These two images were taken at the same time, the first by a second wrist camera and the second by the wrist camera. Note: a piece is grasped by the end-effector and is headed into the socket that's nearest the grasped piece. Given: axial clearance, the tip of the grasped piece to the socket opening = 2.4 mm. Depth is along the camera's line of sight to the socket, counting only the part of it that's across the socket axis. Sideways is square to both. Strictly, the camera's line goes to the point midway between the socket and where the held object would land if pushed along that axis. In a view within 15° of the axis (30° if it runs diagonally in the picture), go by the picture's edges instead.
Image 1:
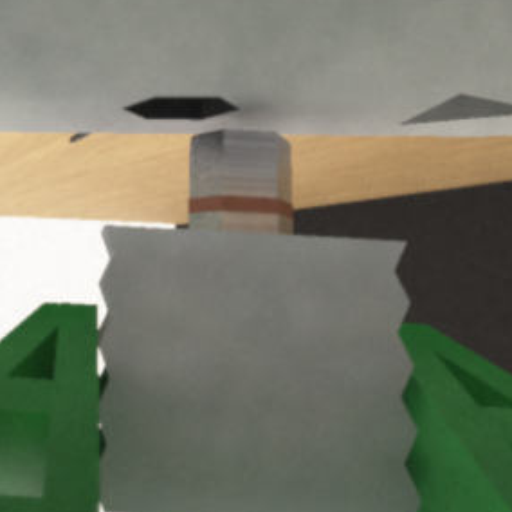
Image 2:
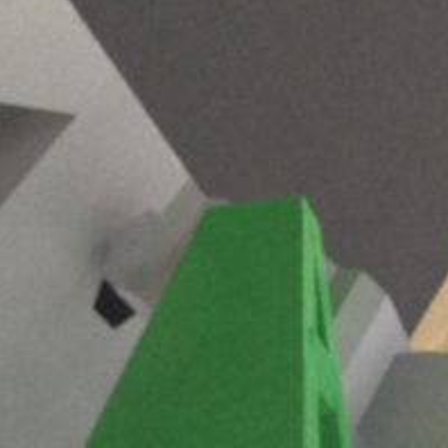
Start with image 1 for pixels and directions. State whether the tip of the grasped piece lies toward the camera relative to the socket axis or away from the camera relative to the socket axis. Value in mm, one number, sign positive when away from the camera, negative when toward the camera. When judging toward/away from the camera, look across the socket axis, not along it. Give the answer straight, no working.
2.7
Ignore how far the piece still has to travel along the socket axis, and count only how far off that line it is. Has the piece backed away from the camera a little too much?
Yes
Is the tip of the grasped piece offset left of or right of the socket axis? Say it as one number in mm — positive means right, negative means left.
5.4
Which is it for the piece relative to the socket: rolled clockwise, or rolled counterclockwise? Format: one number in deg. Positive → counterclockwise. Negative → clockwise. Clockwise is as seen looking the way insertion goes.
0
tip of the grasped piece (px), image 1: [240, 138]
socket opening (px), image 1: [180, 108]
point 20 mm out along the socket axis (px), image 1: [187, 337]
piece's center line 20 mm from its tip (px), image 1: [240, 365]
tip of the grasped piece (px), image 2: [133, 251]
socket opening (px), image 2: [130, 280]
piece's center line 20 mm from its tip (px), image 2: [284, 345]
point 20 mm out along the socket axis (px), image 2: [271, 371]
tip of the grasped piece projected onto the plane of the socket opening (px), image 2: [118, 241]
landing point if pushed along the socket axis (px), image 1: [239, 113]
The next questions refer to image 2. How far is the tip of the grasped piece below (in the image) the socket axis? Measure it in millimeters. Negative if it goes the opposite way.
-2.7
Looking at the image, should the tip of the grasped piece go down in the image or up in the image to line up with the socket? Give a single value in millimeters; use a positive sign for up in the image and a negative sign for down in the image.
-2.7
